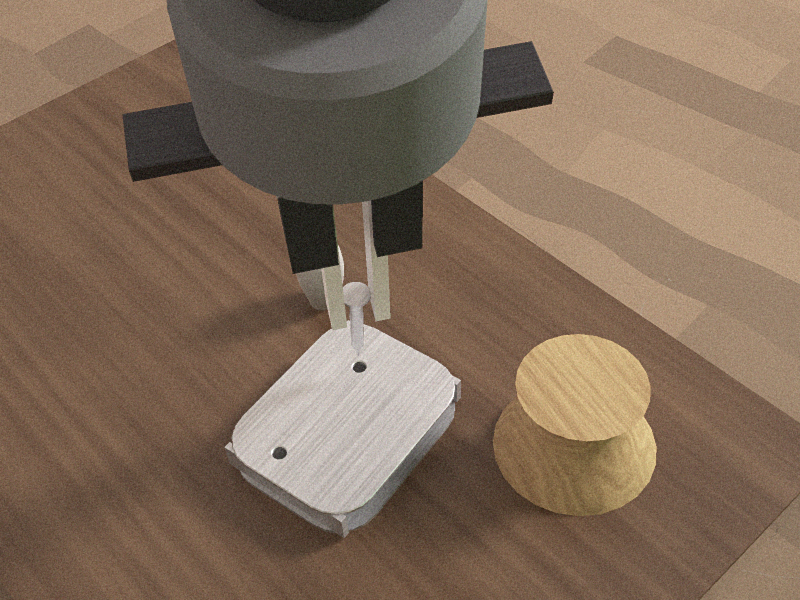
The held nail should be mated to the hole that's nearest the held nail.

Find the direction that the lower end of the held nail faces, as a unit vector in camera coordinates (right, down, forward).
[-0.01, 0.62, 0.78]
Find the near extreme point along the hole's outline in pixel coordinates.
[359, 372]
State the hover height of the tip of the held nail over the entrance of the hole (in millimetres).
10.2 mm
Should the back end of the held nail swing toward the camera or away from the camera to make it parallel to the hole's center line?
Away
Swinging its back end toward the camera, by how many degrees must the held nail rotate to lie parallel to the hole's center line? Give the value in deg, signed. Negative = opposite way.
-4
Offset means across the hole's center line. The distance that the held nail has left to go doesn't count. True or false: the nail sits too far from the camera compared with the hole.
False
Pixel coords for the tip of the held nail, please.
[358, 354]
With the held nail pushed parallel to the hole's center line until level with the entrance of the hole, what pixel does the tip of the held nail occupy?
[359, 370]
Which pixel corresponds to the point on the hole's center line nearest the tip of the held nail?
[357, 351]
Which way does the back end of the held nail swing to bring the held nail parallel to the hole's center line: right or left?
Left
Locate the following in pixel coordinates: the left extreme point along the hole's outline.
[352, 367]
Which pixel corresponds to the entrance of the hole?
[359, 366]
